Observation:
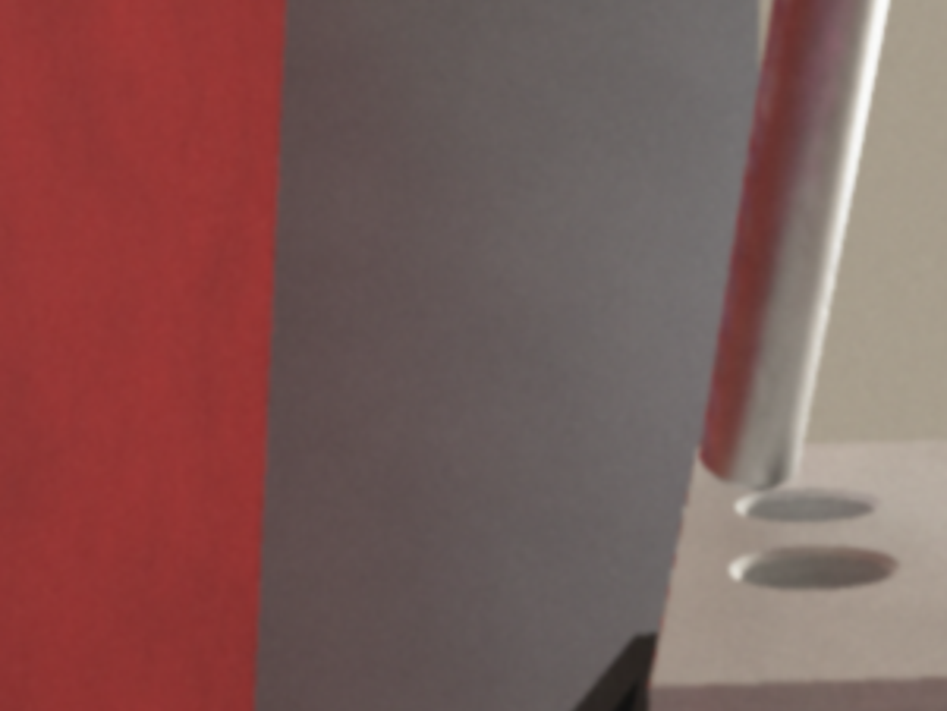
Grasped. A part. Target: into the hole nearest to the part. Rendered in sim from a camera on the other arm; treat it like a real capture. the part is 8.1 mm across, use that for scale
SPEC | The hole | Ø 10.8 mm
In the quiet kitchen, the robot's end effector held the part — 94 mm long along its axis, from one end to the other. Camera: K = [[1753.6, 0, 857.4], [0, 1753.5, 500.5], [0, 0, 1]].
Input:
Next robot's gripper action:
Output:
Swing the part's back end 10.6° left and 15.5° to the far side, pivoting on its leading end. Shift the part 5.1 mm right and 1.5 mm to the near side. Then guide it straight in.
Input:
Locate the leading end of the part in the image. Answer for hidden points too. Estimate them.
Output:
(746, 470)
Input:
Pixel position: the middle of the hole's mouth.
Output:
(809, 504)
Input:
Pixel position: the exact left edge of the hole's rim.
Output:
(743, 506)
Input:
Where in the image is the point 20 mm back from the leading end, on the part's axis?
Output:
(786, 241)
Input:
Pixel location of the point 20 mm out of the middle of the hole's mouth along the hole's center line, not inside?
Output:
(804, 256)
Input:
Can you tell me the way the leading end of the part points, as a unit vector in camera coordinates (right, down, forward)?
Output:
[-0.18, 0.87, 0.46]
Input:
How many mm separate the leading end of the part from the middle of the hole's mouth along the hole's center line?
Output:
2.6 mm
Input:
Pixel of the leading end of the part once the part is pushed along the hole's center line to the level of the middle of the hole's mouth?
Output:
(747, 501)
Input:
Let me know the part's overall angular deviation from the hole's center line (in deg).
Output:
18.7°
